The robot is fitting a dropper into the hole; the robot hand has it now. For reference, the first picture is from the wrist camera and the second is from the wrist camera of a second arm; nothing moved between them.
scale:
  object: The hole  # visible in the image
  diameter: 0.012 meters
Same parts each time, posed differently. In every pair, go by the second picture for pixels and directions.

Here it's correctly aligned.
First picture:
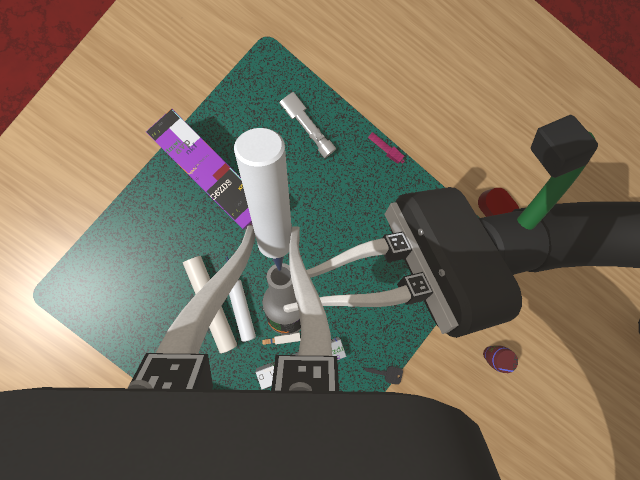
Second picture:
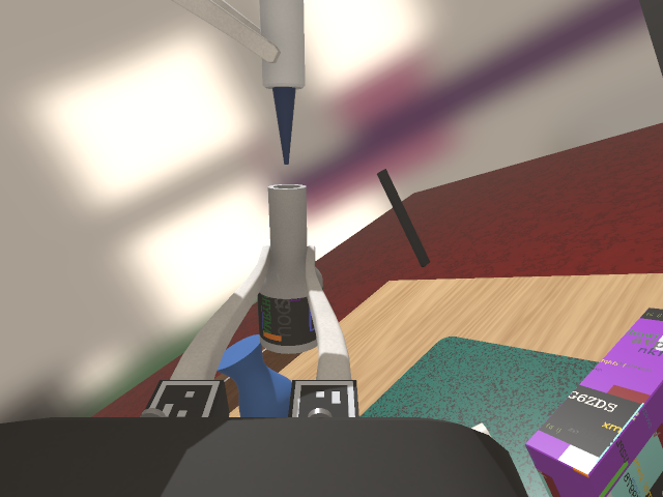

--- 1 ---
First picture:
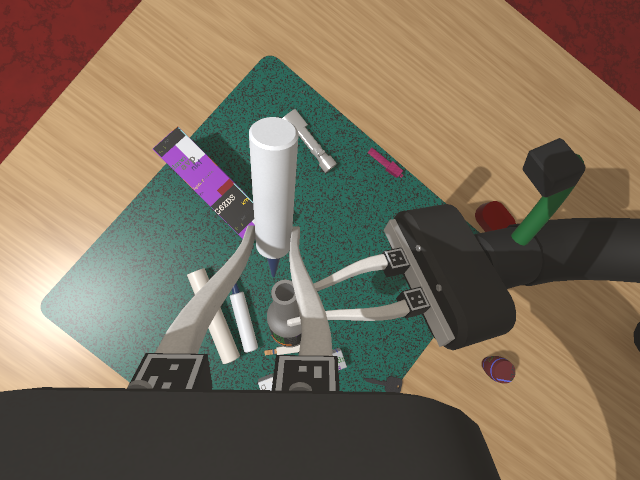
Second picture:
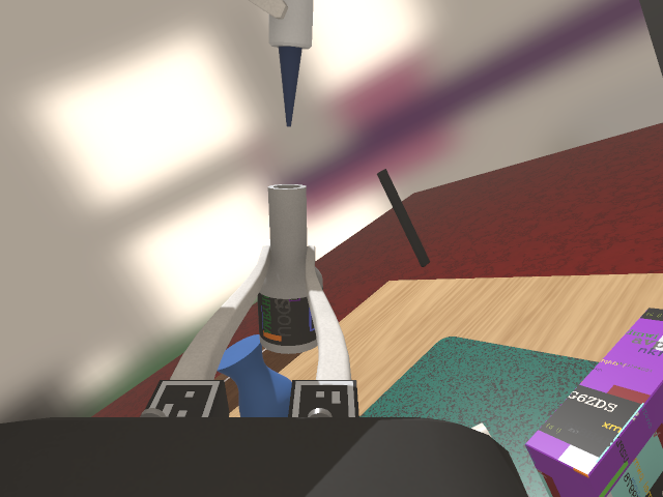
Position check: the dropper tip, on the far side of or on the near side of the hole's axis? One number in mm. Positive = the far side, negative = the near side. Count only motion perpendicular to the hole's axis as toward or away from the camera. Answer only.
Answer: 4.6
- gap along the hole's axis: 25.2 mm

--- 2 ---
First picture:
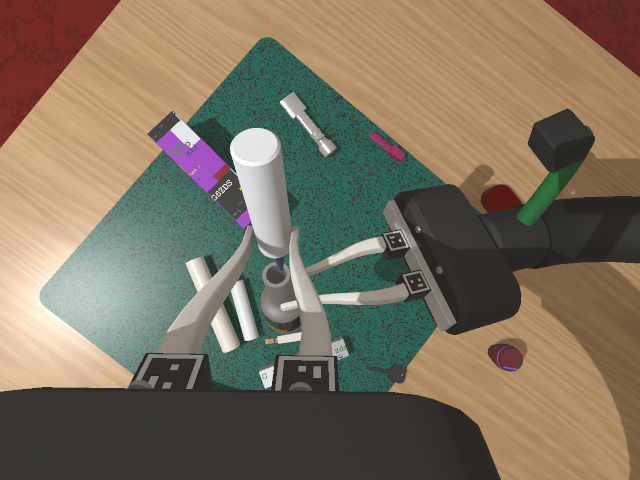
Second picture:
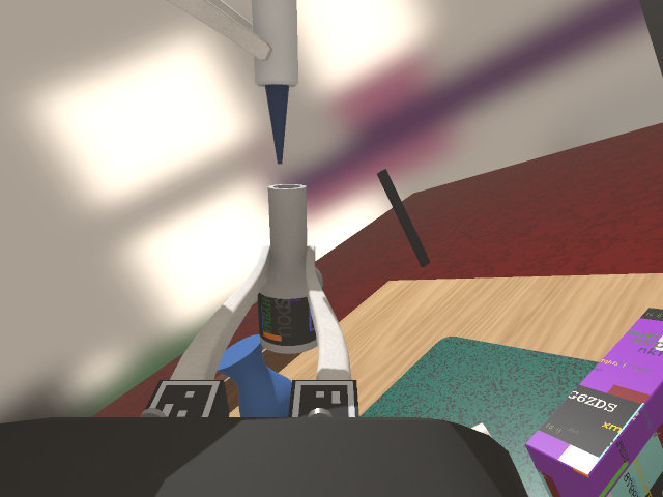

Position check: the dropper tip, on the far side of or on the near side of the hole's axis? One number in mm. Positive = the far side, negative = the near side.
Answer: -3.1
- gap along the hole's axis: 10.0 mm

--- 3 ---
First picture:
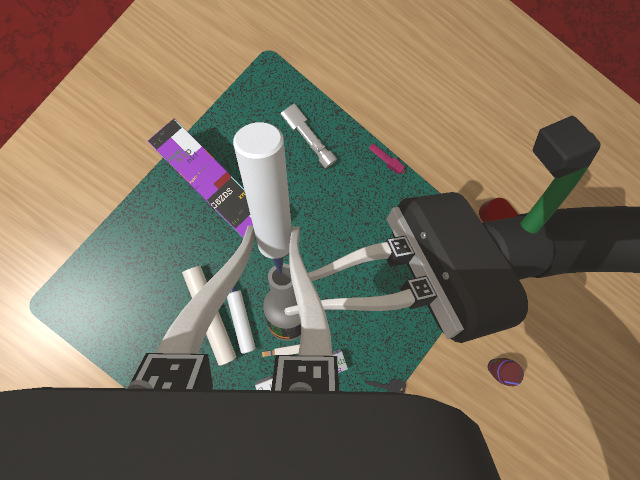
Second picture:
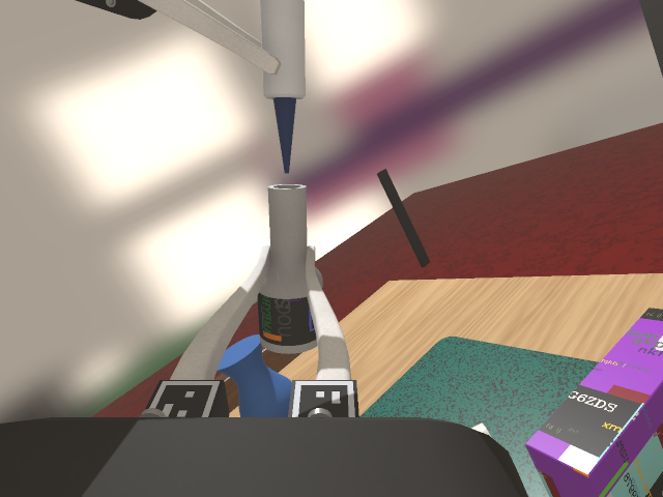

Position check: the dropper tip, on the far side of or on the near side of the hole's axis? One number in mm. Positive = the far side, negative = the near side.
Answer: 0.9
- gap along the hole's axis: 5.6 mm

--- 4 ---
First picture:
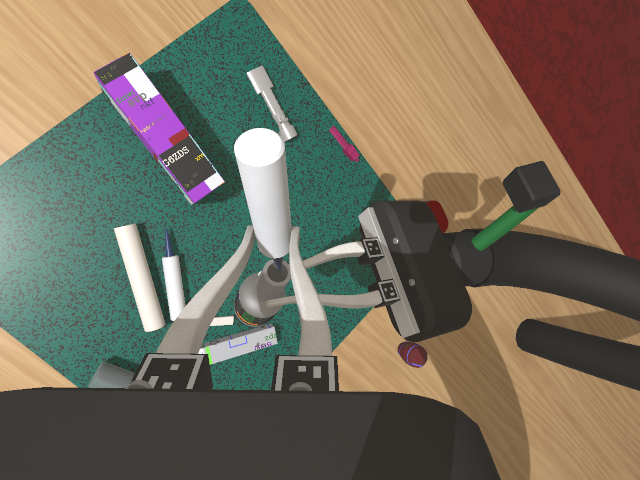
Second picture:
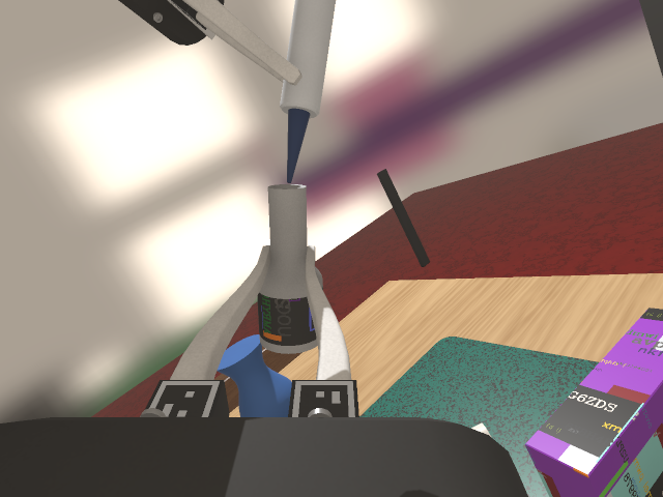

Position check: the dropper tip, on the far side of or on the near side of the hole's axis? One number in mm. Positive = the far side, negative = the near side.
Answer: -1.2
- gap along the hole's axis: 1.7 mm

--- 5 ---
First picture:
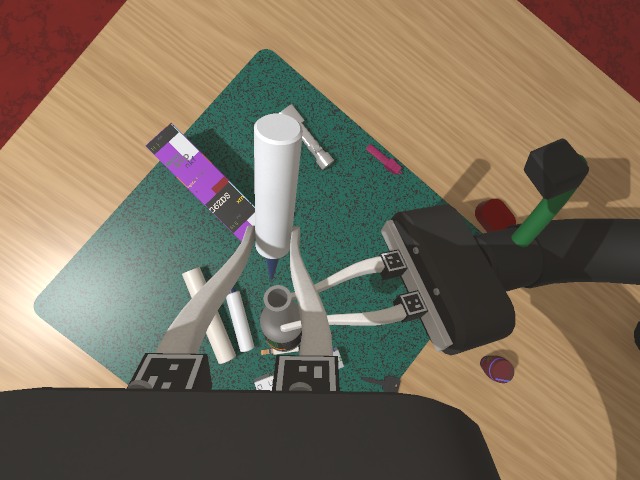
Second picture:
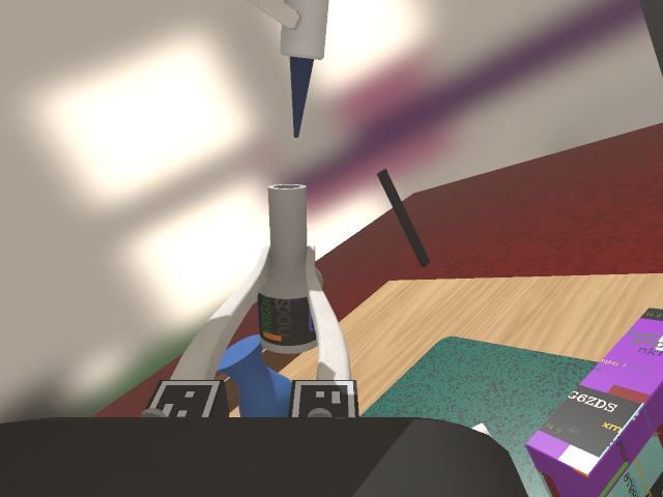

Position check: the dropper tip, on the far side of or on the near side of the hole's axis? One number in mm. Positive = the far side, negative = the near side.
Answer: 0.2
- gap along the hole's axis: 20.7 mm
